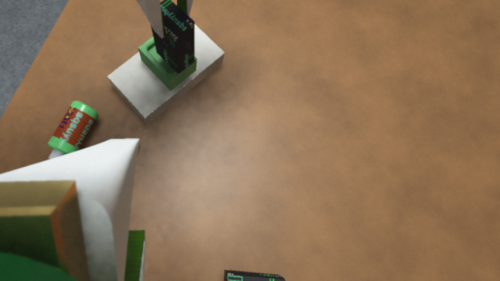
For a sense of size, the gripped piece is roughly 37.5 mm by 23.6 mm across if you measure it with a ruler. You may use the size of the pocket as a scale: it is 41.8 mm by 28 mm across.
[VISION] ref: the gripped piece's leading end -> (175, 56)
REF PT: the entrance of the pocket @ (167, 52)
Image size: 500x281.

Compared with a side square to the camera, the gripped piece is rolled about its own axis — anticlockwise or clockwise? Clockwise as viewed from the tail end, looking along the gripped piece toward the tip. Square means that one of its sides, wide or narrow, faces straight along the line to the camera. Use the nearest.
Anticlockwise
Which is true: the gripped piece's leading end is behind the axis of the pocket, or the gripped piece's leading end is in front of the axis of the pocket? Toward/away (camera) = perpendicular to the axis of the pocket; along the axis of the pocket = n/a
In front
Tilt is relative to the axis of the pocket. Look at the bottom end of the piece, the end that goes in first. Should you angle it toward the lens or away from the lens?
away
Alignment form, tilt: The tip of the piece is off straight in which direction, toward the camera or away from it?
The tip is off straight by 4° toward the camera.
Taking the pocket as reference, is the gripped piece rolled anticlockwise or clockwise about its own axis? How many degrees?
Clockwise, 1 degree
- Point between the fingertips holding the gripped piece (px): (171, 25)
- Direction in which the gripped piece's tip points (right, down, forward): [0.06, 0.31, 0.95]
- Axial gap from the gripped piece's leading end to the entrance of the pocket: 8 mm
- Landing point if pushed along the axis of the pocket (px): (175, 60)
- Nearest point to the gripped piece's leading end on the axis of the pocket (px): (166, 48)
